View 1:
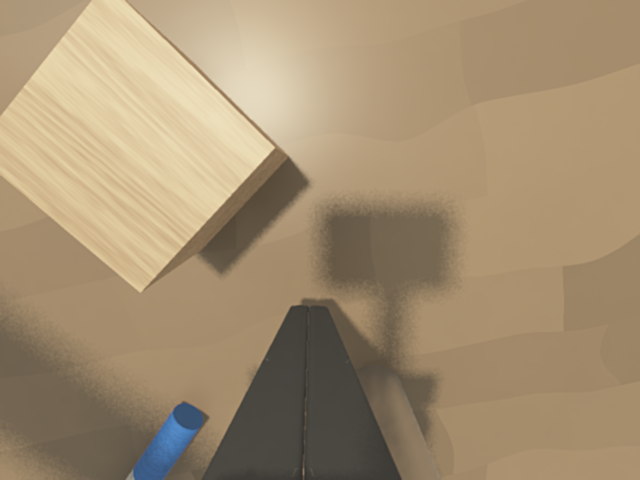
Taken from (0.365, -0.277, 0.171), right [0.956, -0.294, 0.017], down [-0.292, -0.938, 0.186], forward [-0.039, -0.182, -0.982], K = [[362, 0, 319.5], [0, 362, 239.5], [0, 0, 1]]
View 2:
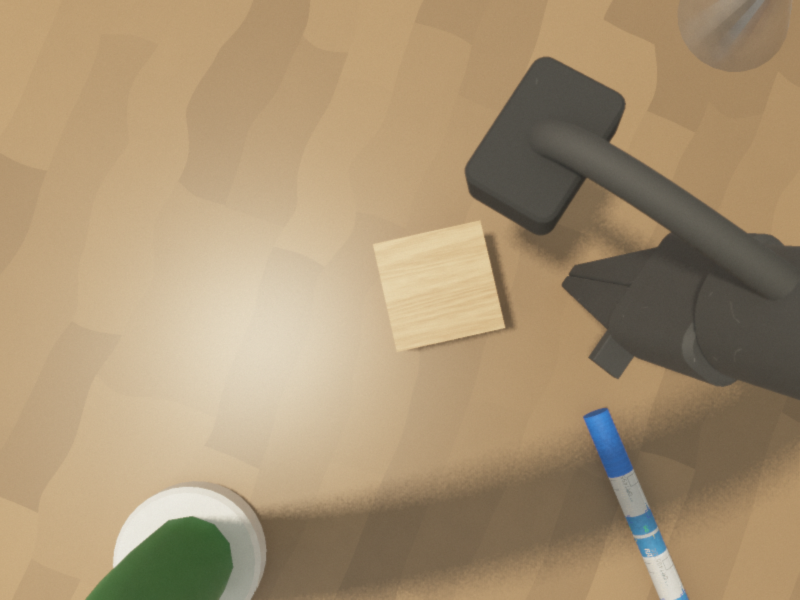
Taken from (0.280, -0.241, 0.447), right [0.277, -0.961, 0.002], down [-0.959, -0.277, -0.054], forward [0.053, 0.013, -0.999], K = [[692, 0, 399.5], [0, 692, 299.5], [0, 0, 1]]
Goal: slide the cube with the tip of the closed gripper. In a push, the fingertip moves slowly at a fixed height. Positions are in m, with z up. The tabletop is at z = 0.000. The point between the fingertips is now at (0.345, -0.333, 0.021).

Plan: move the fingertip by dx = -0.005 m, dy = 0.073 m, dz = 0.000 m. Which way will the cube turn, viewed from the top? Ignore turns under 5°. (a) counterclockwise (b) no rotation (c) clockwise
a

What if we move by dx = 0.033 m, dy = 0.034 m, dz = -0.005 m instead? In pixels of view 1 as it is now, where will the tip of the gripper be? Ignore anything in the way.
(358, 212)

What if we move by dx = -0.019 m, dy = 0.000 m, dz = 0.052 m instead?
(244, 395)

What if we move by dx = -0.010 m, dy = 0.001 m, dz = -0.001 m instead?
(286, 314)

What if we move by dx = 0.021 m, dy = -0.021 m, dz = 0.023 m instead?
(377, 366)
